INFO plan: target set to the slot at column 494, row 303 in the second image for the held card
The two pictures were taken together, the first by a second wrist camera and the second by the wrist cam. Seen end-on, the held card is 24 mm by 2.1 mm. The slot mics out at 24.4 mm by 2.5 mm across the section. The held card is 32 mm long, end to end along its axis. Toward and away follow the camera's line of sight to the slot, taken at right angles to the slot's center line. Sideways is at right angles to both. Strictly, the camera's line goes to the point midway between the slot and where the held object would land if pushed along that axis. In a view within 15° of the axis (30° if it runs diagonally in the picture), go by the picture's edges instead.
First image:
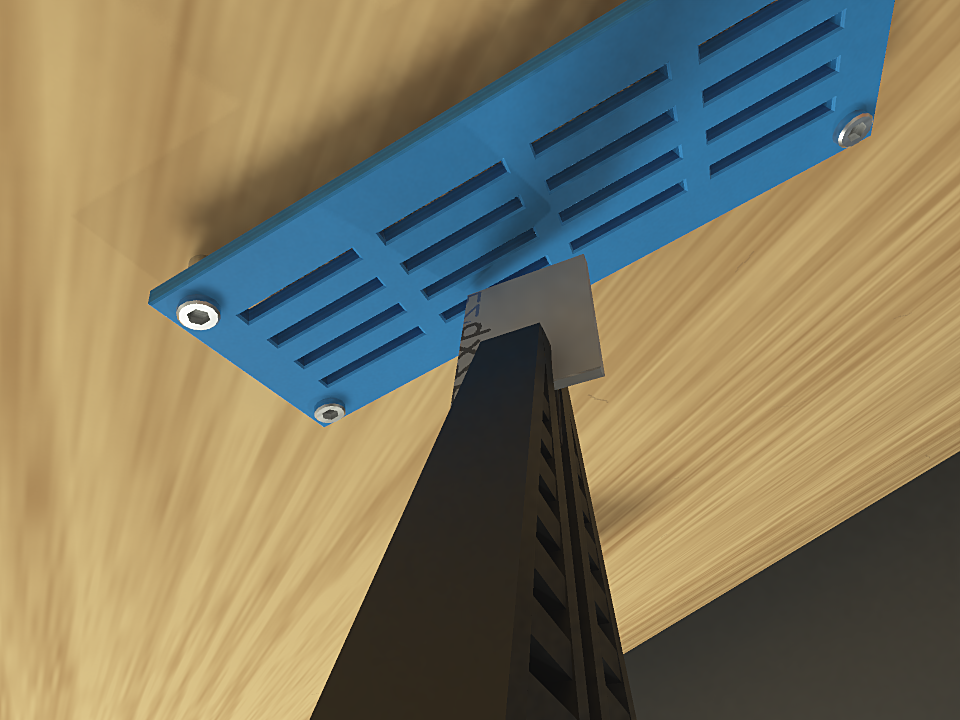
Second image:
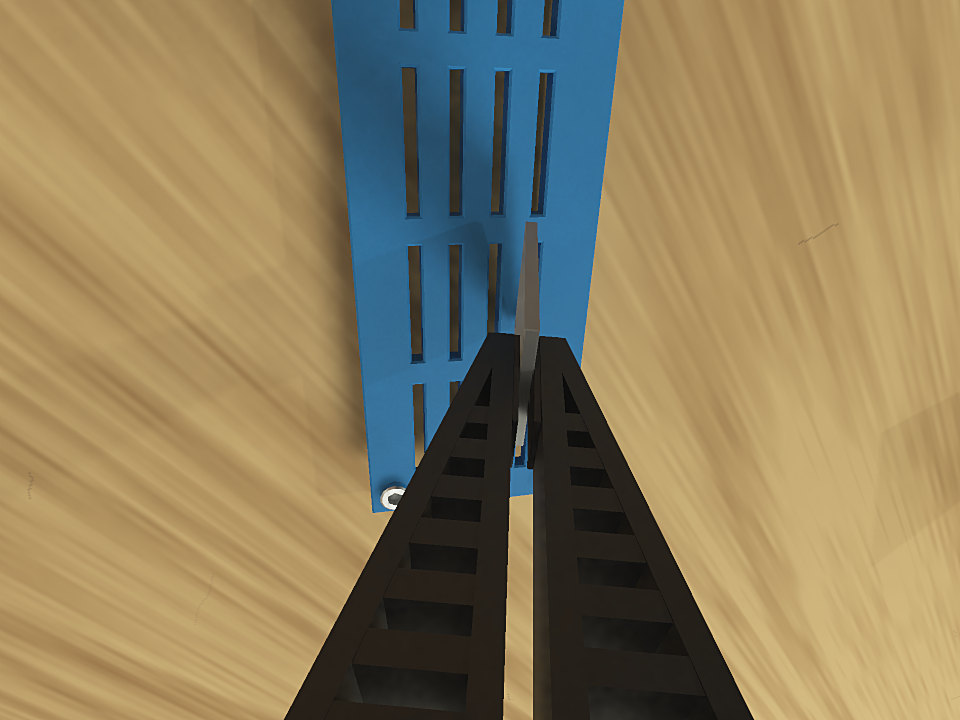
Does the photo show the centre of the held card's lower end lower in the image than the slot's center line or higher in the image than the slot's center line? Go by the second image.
Higher

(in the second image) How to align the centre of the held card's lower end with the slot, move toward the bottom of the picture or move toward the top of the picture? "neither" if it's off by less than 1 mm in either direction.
Down

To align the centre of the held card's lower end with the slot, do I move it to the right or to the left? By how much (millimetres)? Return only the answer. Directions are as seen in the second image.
Left, 5 mm

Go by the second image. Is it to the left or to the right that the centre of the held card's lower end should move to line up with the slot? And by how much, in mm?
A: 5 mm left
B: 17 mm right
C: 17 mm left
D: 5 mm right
A

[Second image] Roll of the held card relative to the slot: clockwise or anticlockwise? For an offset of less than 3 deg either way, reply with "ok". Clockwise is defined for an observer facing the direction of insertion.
ok

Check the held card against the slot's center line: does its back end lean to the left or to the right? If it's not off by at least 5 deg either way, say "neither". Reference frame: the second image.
Left

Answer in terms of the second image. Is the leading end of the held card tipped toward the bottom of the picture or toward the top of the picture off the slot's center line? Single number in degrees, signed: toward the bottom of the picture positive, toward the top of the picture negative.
-15

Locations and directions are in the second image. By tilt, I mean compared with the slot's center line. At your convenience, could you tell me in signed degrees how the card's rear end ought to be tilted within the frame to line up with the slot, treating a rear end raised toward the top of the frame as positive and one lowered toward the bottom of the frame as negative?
+15°
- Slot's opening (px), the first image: x=479, y=264
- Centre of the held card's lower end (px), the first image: x=525, y=278
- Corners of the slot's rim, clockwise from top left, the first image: x=422, y=290, x=533, y=228, x=537, y=237, x=428, y=298
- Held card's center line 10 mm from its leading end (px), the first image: x=525, y=308
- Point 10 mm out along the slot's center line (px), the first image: x=494, y=297
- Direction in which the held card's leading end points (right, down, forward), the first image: [0.07, -0.65, 0.76]
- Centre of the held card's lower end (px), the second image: x=525, y=278
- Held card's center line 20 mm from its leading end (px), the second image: x=524, y=343
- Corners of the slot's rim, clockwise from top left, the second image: x=490, y=244, x=502, y=244, x=497, y=356, x=486, y=357
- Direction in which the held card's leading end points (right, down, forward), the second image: [0.07, -0.65, 0.76]
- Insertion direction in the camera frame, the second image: [-0.20, -0.43, 0.88]
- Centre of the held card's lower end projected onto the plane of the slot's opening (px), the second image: x=518, y=271
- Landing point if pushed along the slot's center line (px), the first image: x=517, y=264

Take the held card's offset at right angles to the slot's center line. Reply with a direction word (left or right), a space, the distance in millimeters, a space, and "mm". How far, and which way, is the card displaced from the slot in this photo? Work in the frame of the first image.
right 7 mm

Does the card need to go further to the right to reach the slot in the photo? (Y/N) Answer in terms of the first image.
N
